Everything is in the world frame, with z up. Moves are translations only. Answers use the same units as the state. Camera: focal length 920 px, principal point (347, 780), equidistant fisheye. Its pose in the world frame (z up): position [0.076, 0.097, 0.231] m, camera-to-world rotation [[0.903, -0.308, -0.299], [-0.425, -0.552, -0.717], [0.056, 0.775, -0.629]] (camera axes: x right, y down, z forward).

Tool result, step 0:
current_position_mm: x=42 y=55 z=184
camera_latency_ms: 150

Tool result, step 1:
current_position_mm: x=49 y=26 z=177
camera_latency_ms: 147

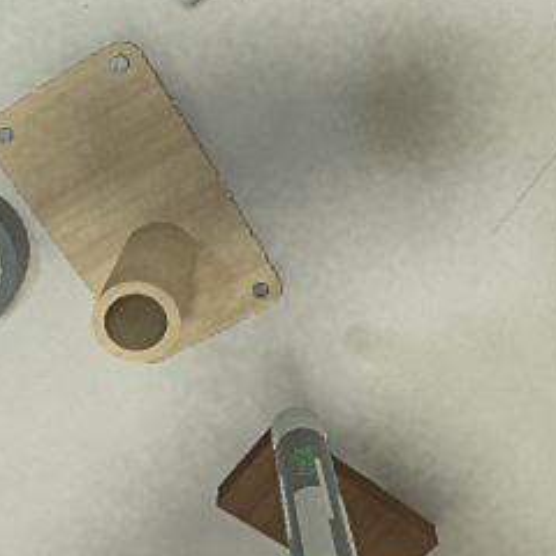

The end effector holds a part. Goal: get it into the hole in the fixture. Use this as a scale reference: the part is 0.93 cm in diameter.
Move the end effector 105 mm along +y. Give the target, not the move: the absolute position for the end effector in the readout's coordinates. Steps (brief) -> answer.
Now at x=49 y=26 z=177
Move by x=0 y=105 z=0
x: 49 + 0 = 49
y: 26 + 105 = 131
z: 177 + 0 = 177
Answer: x=49 y=131 z=177
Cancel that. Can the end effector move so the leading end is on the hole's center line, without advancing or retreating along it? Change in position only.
x=-25 y=23 z=0
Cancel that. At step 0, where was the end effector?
x=42 y=55 z=184
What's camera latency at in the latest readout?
147 ms
